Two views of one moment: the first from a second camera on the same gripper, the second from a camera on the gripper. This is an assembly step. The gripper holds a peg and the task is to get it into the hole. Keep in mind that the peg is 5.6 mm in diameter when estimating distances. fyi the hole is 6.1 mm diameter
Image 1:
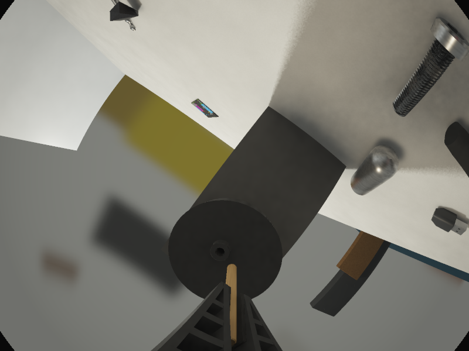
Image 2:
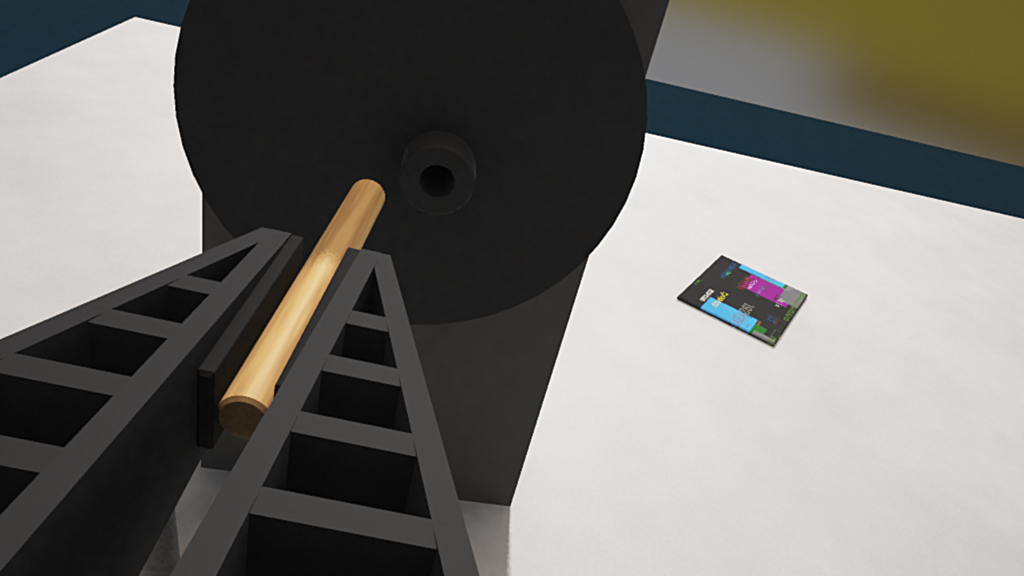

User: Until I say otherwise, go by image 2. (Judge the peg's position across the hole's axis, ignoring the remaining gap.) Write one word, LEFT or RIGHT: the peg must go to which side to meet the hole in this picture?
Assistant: RIGHT

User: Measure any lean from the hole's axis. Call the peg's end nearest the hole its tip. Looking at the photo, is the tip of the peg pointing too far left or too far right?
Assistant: It's pointing too far right.
